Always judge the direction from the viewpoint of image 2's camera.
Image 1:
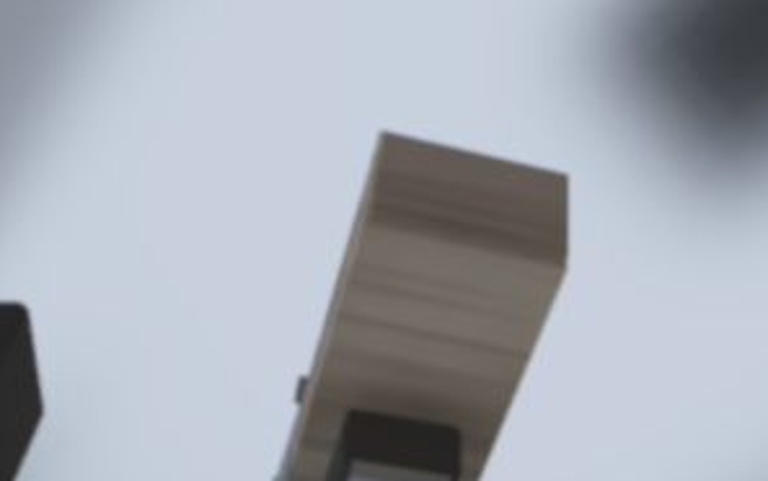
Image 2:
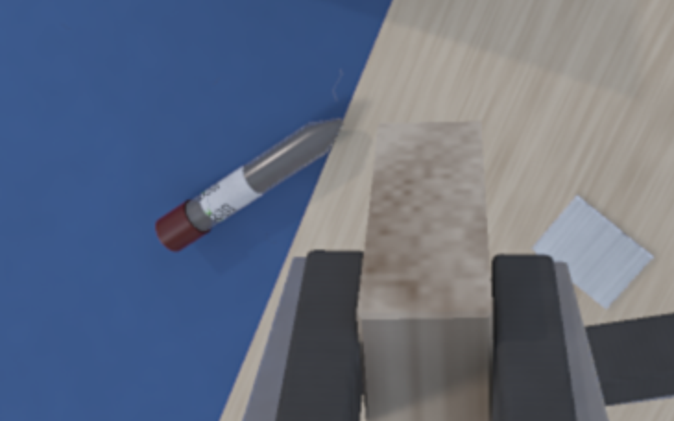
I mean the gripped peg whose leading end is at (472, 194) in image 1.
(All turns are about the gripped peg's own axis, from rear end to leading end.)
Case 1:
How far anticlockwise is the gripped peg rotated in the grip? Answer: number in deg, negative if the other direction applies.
2.7
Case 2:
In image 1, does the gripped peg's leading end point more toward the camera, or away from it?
Toward
